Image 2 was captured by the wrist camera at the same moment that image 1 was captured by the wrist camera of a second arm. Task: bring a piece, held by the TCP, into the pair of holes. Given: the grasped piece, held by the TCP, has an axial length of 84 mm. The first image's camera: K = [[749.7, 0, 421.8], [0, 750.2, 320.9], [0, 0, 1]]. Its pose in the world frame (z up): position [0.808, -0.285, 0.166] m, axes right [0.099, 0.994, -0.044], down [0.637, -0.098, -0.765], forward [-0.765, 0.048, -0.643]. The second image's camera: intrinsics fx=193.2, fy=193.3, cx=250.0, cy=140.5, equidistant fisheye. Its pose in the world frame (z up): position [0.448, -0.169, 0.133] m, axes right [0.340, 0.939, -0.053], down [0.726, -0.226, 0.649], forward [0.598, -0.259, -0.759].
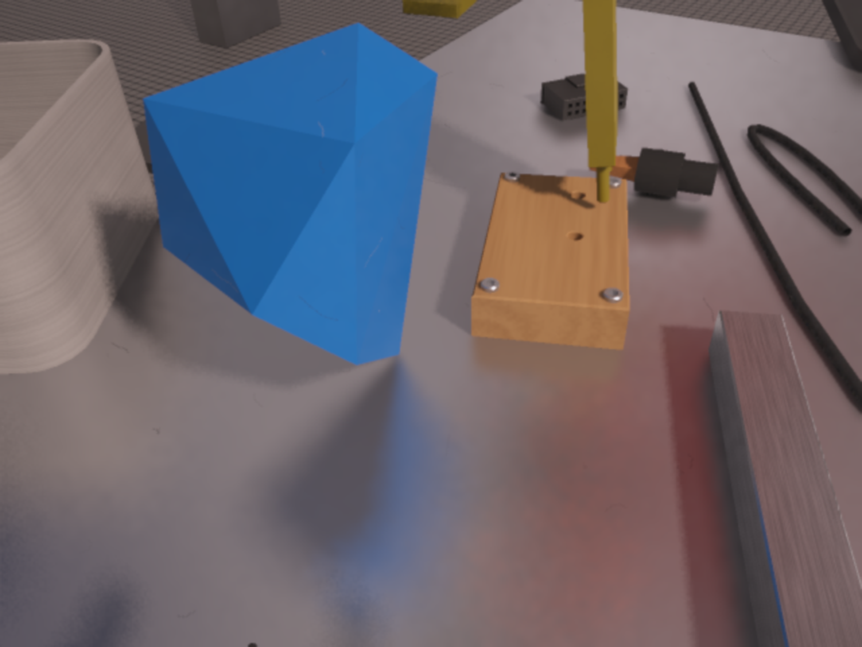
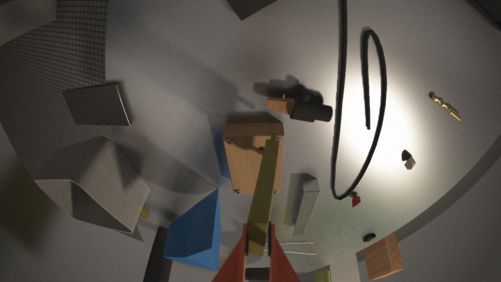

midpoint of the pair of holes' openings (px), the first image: (576, 214)
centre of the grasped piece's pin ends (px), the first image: (604, 185)
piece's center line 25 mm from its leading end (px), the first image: (603, 123)
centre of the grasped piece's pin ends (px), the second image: (273, 149)
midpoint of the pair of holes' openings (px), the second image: (261, 160)
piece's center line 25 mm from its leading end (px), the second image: (270, 169)
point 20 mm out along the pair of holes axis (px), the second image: (261, 177)
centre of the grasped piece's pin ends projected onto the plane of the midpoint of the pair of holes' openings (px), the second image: (273, 146)
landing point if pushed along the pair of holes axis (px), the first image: (603, 193)

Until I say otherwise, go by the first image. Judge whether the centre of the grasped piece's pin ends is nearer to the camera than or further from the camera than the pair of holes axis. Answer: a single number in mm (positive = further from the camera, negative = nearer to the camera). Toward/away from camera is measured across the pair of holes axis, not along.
17.4

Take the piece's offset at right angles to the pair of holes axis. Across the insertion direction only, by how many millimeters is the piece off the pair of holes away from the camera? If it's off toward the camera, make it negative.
+17.4 mm

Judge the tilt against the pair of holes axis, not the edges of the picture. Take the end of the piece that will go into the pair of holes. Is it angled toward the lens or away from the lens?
Toward the lens

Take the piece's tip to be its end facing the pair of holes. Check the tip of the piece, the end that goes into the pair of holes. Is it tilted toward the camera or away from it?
Toward the camera

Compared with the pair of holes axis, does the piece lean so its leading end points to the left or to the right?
right

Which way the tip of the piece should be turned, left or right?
It should be turned to the left.
